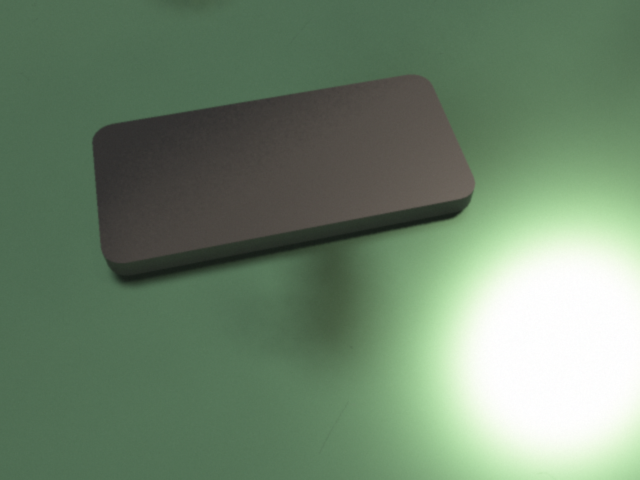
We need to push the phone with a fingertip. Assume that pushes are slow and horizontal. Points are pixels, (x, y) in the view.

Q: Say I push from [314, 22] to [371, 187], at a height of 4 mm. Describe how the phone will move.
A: It slides, and turns clockwise by about 35° (seen from above).
